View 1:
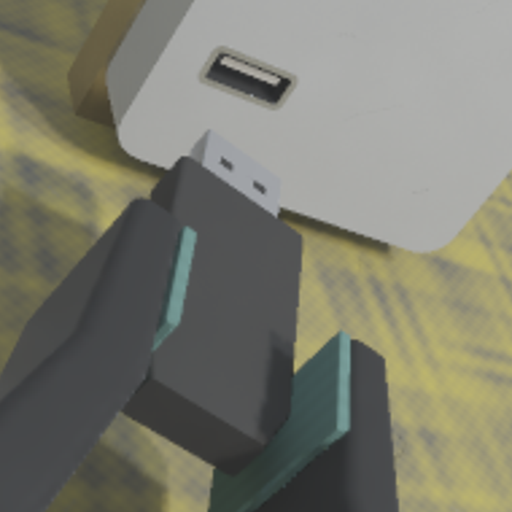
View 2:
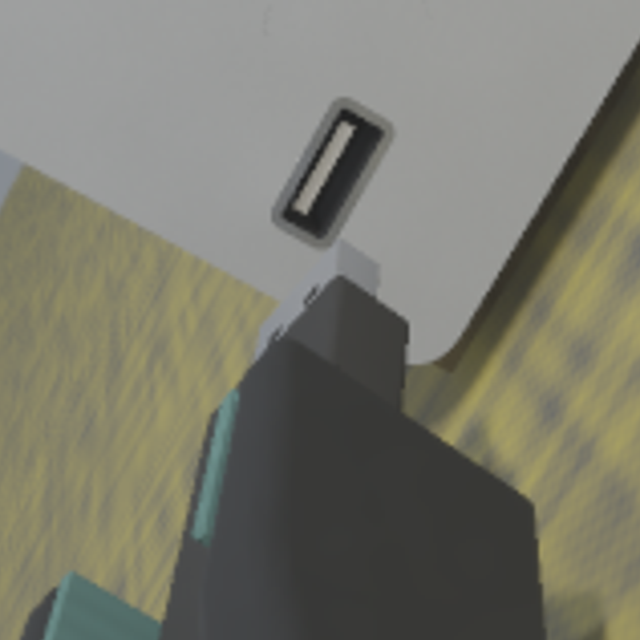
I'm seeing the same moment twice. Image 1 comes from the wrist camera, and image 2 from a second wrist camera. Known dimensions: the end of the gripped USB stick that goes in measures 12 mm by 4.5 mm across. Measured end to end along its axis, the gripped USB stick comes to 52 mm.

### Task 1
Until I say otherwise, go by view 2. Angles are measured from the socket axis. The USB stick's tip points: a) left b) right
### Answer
b

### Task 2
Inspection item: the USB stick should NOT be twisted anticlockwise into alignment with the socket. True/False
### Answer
False

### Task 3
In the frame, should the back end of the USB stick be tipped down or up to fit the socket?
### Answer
up

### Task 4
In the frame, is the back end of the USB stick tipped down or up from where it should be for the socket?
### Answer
down

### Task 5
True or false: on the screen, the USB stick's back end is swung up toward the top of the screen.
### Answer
False

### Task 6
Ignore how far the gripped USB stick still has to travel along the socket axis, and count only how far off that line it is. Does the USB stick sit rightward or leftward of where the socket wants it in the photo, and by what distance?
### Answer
Leftward, 3.2 mm

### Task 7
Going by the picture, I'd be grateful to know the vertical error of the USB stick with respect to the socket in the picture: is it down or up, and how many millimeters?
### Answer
Down, 6.1 mm

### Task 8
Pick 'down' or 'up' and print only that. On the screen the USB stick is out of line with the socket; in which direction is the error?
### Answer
down
